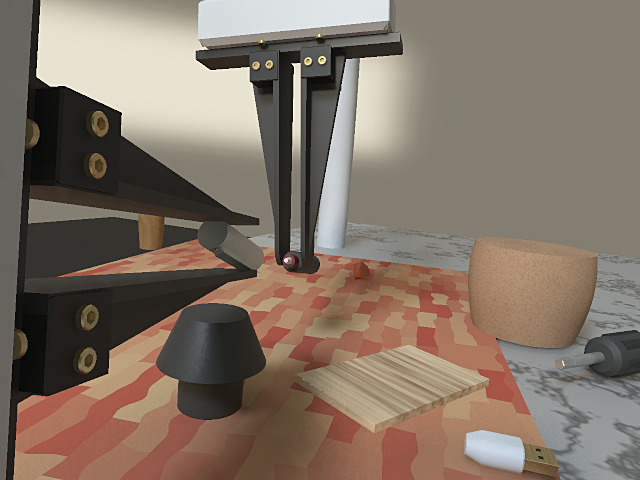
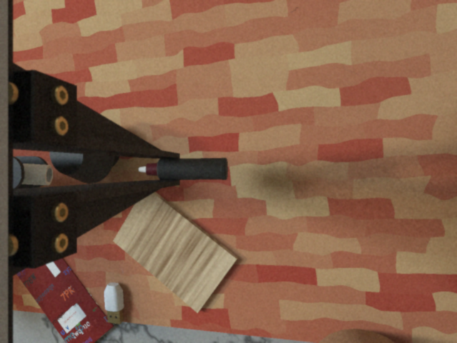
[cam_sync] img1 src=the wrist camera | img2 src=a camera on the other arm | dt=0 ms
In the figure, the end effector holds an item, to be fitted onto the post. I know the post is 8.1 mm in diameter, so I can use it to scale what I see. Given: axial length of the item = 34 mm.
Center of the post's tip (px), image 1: (286, 260)
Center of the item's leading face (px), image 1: (251, 258)
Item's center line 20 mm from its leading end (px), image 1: (229, 244)
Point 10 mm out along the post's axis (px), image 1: (280, 259)
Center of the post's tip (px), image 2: (139, 169)
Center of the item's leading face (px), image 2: (49, 175)
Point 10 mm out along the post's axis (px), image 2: (123, 169)
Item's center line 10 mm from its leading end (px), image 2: (32, 174)
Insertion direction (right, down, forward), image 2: [1.00, -0.01, -0.10]
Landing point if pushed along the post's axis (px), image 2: (140, 174)
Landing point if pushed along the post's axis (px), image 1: (291, 264)

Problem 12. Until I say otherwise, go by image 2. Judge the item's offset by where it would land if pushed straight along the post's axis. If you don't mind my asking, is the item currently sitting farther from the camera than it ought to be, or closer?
farther

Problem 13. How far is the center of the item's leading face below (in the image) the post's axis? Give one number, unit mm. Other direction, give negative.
+3

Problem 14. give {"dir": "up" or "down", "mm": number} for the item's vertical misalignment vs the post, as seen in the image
{"dir": "down", "mm": 3}

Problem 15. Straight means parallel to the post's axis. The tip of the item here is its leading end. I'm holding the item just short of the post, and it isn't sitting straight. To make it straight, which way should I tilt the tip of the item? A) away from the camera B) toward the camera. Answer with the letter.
B

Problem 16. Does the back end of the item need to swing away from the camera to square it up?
Yes
